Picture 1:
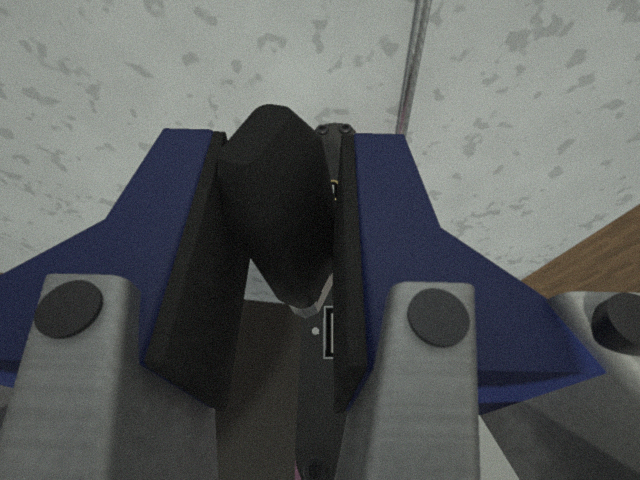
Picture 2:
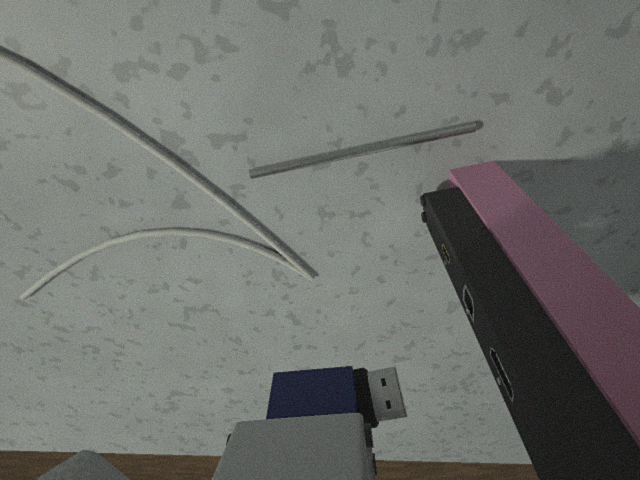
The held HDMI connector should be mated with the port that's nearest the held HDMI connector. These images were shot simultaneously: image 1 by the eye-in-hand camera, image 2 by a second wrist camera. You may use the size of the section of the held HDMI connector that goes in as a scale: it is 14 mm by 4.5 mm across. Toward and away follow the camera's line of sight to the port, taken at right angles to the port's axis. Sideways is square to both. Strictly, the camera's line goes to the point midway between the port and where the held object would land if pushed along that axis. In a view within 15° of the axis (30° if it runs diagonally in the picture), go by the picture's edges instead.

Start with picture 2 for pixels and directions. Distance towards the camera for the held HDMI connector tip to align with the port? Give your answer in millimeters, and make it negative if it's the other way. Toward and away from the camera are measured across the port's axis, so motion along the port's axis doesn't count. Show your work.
Picture 2: tip at [401, 390], port at [501, 371]
Picture 1: tip at [319, 288], port at [333, 331]
Let g be the gap along the axis, d the offset away from picture 2's camera, and s the offset downward in picture 2
s ≈ 2.0 mm
In picture 2 it looks 28.3 mm out along the axis: 0.96 g + 0.26 d = 28.3
In picture 1 it looks -2.3 mm across the axis (right is positive): -0.84 d - 0.54 s = -2.3
Solving: g = 29.1 mm, d = 1.5 mm
Final answer: +1.5

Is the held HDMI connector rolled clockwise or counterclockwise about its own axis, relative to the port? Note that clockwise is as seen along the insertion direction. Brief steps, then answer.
Across its tip, its midline runs from [395, 366] to [407, 417]
Matched to the port, that would run from [396, 369] to [405, 414]
So it's rolled about 25° clockwise
Final answer: Clockwise

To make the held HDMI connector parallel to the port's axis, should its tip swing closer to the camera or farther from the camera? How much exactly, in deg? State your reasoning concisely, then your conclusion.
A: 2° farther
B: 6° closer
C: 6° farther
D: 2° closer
If it were straight, the held HDMI connector would be seen about 89° from end-on
It's seen about 95° from end-on
Its tail end leans 95 - 89 = 6° farther from the camera, so its tip points closer to the camera
Final answer: C
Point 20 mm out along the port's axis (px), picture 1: [331, 301]
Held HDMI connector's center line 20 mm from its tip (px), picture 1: [297, 234]
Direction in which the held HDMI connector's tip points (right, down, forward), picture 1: [0.18, 0.56, 0.81]
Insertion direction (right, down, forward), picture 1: [0.06, 0.57, 0.82]
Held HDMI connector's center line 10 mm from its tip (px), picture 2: [368, 396]
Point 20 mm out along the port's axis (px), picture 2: [430, 380]
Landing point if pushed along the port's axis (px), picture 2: [502, 379]
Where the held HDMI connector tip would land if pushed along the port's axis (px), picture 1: [325, 334]

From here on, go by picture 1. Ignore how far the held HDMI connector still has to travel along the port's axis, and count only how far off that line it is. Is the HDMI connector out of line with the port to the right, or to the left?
left

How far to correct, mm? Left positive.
-2.4 mm
